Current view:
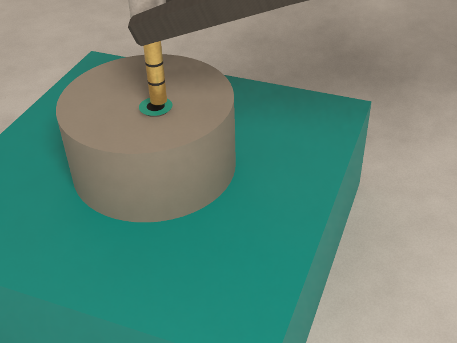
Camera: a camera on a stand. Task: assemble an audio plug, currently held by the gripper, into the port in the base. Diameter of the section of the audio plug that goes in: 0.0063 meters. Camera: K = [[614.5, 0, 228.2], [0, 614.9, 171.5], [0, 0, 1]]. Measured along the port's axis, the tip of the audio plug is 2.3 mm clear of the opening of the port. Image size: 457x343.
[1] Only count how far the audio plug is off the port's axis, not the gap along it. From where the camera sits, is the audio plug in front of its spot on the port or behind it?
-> in front
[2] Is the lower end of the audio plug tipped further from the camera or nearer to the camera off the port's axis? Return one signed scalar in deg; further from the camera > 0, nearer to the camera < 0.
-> -2.4
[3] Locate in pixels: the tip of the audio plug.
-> (158, 102)
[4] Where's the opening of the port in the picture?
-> (155, 106)
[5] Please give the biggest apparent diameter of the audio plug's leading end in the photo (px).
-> 12
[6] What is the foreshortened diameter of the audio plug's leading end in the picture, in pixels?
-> 6
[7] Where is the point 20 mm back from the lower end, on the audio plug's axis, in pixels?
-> (153, 54)
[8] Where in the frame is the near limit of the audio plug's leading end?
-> (159, 105)
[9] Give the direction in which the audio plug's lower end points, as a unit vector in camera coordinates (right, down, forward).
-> [0.03, 0.79, 0.61]
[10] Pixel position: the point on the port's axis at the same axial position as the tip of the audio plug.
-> (155, 100)
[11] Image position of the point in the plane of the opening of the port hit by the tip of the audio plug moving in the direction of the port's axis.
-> (159, 107)
